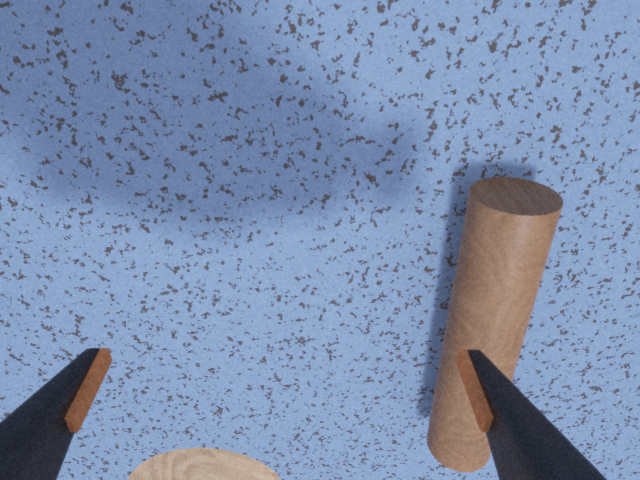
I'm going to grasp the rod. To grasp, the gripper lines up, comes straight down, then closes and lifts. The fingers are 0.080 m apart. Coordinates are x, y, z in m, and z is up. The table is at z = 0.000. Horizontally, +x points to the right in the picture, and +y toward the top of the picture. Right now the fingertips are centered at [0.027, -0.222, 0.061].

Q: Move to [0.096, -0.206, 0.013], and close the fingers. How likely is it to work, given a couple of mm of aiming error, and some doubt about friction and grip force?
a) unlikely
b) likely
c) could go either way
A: b
